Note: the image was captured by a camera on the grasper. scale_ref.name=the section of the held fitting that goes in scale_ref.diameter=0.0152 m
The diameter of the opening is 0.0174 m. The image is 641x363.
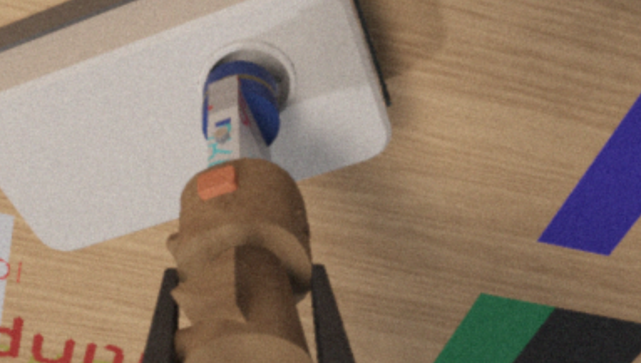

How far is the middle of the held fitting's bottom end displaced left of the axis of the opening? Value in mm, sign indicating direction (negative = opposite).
2
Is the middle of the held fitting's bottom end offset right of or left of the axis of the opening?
Left
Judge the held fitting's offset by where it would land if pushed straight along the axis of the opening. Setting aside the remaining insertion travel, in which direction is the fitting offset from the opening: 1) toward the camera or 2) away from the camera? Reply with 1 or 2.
2
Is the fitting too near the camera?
No
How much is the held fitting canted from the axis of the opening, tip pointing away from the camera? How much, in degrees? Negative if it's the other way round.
0
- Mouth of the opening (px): [247, 86]
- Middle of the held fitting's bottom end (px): [239, 91]
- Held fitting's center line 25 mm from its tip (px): [242, 167]
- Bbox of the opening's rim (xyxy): [205, 49, 290, 121]
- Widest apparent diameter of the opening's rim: 85 px
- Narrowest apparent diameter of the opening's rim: 72 px
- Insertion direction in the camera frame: [0.00, -0.67, 0.74]
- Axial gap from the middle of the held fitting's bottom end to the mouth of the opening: 1 mm
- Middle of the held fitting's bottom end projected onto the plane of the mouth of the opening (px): [239, 89]
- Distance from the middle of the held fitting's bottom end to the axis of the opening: 2 mm
